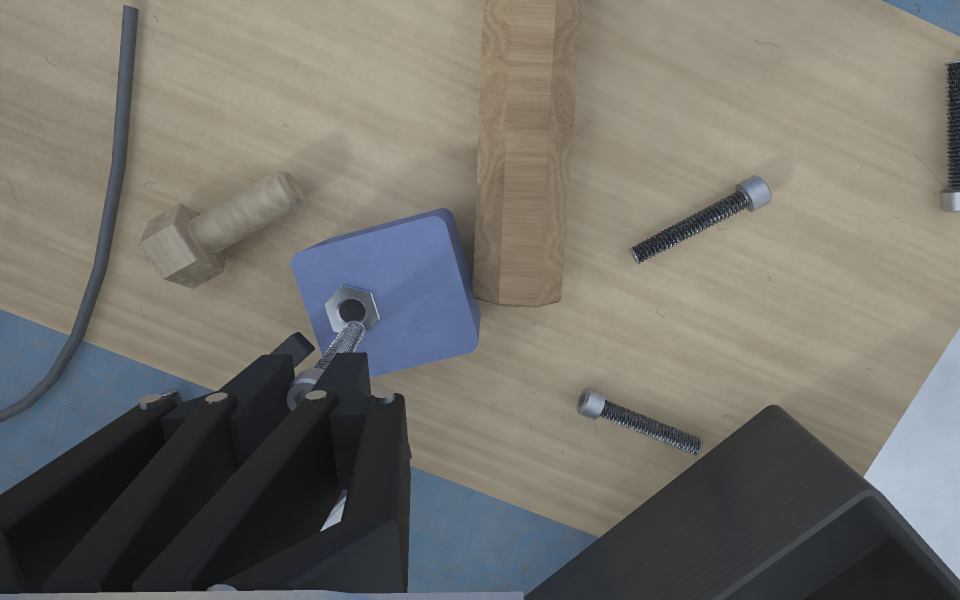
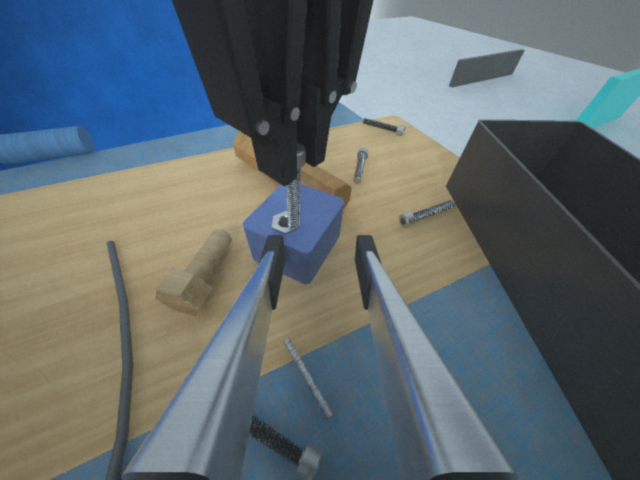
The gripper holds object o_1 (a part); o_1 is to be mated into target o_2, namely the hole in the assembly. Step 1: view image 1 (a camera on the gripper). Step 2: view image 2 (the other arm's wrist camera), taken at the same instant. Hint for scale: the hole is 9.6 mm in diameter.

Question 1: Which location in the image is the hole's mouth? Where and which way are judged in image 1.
(351, 312)
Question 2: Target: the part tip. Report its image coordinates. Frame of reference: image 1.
(355, 330)
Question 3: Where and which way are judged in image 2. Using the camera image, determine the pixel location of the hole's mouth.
(285, 221)
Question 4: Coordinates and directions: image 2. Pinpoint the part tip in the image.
(293, 225)
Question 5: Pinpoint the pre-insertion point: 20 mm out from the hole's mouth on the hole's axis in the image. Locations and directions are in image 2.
(283, 197)
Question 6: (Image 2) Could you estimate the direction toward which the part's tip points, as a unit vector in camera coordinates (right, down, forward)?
[-0.07, 0.62, 0.78]
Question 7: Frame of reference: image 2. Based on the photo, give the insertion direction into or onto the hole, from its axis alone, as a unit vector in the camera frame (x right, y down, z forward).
[-0.03, 0.65, 0.76]
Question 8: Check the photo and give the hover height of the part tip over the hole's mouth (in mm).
0 mm
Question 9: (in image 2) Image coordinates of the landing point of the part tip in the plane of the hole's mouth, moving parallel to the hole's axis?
(293, 225)
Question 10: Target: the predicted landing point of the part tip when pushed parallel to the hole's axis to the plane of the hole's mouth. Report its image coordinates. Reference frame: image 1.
(355, 330)
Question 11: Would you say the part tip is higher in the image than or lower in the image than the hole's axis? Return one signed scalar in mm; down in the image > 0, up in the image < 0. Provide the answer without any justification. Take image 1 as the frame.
7
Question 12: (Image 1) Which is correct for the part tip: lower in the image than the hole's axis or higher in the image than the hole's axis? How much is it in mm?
Lower, 7 mm
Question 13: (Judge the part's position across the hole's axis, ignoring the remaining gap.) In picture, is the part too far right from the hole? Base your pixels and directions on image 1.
Yes
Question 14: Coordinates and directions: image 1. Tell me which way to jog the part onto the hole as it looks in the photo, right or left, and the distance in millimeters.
Left, 1 millimeter
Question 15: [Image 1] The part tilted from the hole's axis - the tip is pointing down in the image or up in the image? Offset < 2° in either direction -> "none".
Up
